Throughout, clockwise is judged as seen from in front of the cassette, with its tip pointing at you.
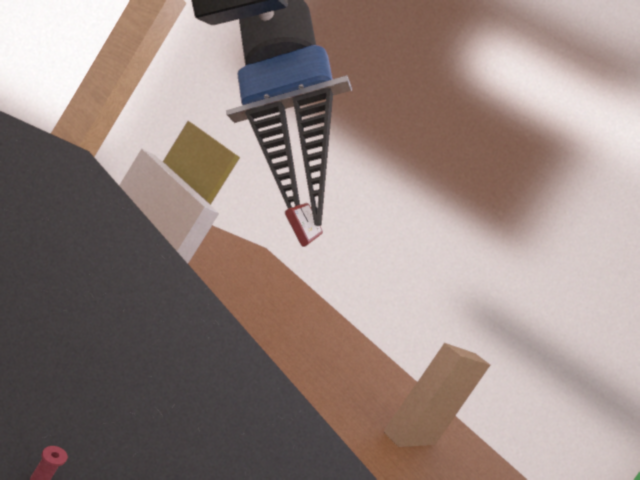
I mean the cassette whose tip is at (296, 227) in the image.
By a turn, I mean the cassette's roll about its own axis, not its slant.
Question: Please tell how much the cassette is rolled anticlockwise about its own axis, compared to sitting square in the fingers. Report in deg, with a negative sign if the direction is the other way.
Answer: 14
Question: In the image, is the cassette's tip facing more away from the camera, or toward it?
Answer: Toward
